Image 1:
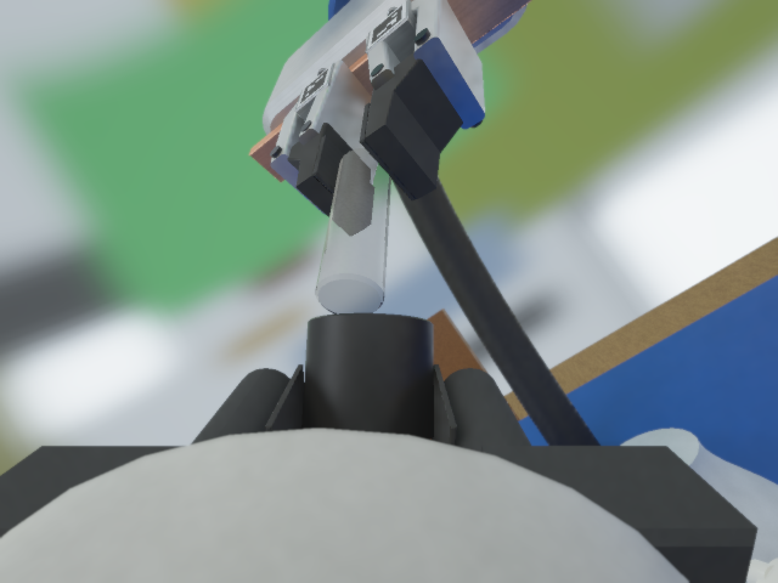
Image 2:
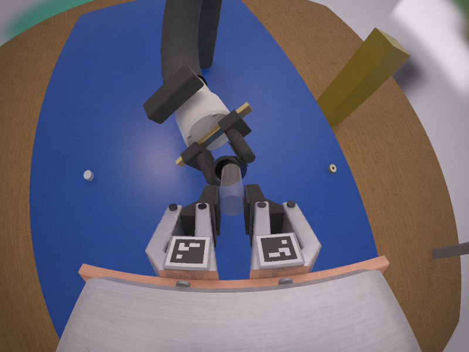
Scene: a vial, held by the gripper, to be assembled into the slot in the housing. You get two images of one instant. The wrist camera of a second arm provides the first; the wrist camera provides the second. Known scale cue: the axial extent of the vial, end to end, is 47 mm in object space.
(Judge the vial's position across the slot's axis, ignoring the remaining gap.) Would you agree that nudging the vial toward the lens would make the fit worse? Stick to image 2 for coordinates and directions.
Yes
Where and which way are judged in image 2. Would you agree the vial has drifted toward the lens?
Yes
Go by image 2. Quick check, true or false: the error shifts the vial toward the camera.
True
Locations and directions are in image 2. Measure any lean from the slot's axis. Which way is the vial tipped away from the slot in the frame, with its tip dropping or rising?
rising
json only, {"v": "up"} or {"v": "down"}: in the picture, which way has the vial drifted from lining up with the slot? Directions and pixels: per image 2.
{"v": "down"}
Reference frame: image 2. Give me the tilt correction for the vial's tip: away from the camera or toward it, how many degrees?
Toward the camera, 8°
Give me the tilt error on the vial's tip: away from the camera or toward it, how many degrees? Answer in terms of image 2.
Away from the camera, 8°
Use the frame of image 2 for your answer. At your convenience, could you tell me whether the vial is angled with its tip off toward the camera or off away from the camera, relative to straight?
Away
